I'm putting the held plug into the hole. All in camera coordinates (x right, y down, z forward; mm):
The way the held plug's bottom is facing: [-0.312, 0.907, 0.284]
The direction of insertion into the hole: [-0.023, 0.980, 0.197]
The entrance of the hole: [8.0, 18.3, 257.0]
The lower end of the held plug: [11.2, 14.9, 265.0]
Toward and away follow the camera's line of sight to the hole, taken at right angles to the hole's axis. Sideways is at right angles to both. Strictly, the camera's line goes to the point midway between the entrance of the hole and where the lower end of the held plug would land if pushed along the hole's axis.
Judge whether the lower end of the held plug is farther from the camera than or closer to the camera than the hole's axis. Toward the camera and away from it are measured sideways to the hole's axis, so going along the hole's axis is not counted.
Farther
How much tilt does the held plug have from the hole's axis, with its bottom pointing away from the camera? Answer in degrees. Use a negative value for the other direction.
5
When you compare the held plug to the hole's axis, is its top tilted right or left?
Right
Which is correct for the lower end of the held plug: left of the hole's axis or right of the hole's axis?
Right
